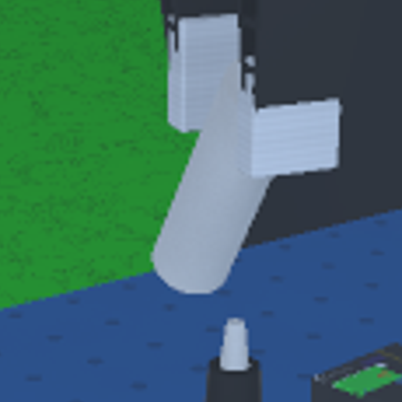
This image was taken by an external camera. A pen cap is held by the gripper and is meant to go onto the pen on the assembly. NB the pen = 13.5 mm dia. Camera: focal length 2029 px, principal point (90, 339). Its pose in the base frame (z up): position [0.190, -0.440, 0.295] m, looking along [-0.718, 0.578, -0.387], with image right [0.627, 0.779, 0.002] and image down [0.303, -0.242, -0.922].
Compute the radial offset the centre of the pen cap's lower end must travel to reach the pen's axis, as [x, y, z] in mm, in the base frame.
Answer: [4.0, 10.7, 0.0]

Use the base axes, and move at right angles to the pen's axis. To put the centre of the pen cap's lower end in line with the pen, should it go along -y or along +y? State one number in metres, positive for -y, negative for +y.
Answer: -0.0107
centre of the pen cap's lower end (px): (189, 264)

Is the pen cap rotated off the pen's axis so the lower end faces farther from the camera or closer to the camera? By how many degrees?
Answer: 29.6° farther

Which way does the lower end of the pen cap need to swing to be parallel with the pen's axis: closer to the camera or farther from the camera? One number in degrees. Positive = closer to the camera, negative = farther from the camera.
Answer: 29.6
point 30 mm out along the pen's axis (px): (239, 195)

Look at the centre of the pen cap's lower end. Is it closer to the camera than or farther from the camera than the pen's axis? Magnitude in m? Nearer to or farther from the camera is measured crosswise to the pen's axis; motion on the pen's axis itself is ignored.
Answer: 0.0043 m closer
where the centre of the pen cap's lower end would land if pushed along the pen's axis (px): (188, 328)

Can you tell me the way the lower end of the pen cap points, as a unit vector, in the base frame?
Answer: [-0.52, 0.14, -0.84]
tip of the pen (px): (235, 322)
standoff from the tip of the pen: 0.0153 m

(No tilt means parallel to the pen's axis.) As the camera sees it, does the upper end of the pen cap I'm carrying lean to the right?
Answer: Yes

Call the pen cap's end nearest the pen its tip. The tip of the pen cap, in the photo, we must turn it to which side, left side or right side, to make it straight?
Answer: right
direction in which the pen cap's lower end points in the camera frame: [-0.22, 0.58, 0.78]
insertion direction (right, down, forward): [0.00, 0.92, 0.39]

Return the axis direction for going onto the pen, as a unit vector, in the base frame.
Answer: [0.00, 0.00, -1.00]
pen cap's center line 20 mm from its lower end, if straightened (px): (191, 177)
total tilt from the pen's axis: 32.7°
